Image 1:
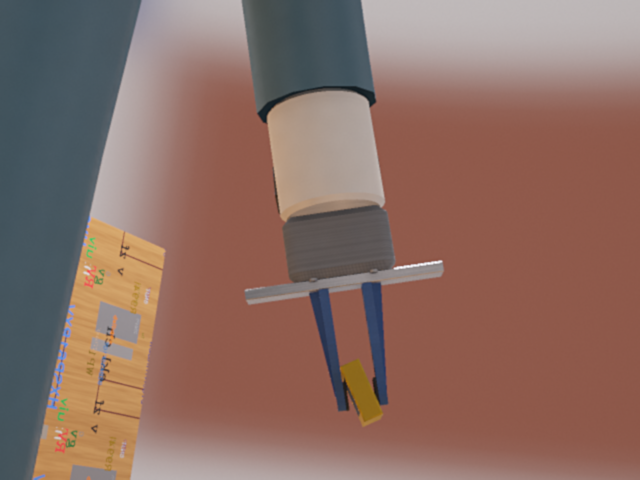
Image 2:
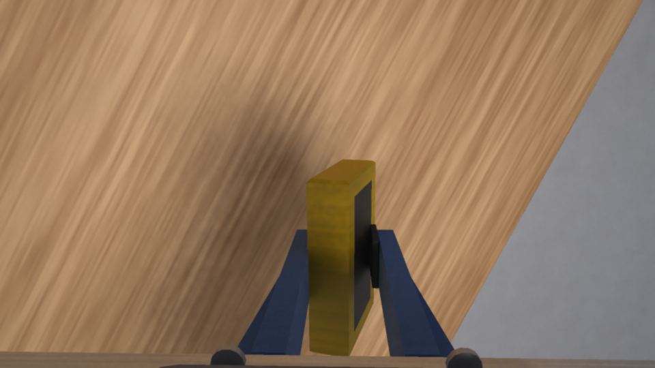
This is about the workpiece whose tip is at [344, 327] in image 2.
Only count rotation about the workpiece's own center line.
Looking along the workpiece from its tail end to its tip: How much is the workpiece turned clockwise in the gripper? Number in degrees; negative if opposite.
15.3
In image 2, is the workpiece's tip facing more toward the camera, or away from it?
Away
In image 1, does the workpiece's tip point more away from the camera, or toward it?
Toward
